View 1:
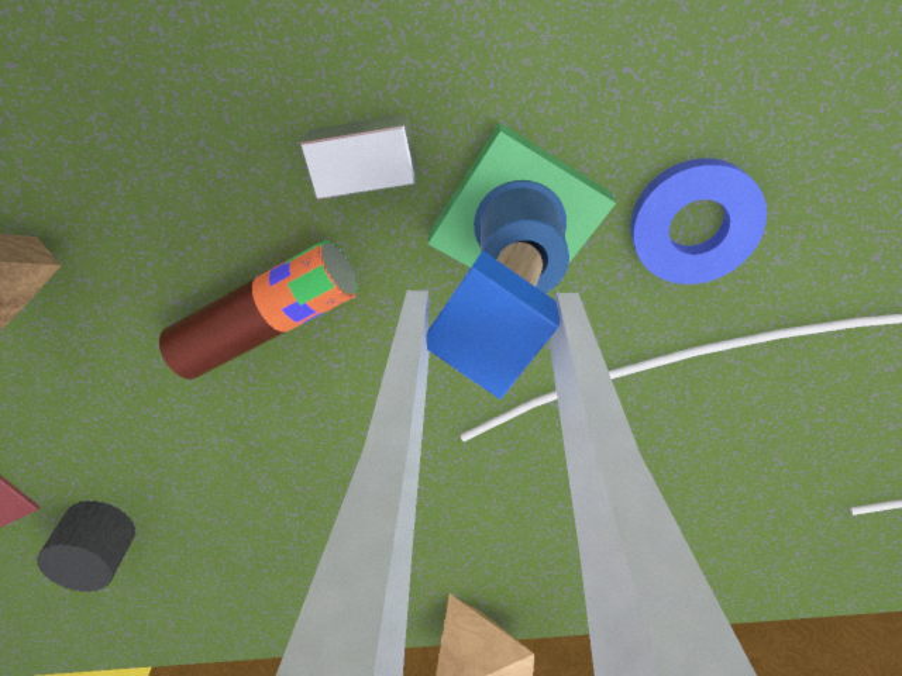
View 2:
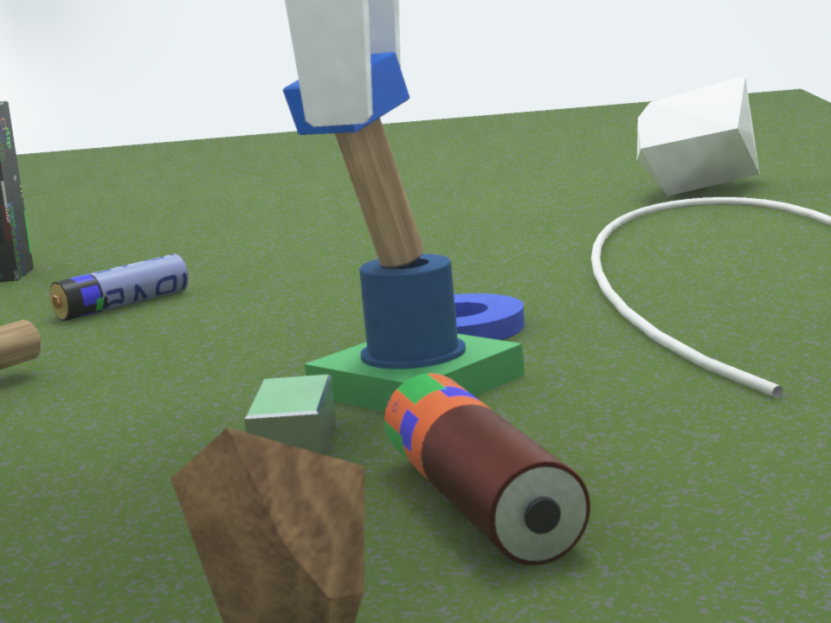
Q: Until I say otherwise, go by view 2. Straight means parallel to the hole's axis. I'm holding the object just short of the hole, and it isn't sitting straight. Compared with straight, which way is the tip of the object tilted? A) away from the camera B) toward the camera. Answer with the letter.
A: A

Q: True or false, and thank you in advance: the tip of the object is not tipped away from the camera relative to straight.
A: False

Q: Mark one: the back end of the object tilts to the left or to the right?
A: left

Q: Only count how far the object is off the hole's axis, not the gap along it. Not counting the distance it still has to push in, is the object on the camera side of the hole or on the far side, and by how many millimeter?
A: On the camera side, 1.4 mm.

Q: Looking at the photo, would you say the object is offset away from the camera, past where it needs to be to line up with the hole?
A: No

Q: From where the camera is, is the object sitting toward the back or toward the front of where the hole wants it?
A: front
